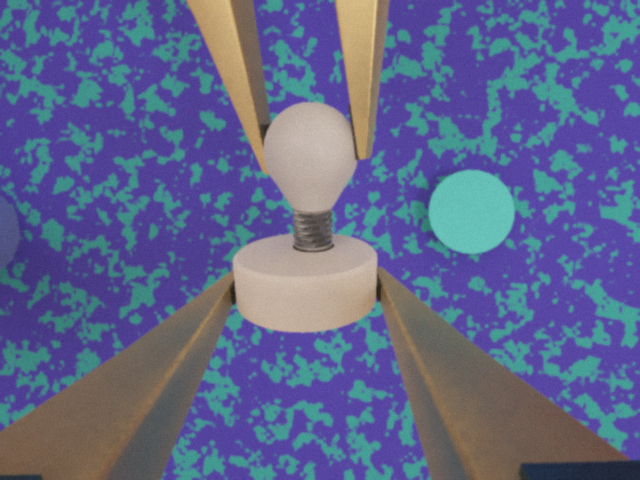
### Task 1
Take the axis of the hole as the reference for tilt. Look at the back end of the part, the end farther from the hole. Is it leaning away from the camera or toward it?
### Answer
Toward it
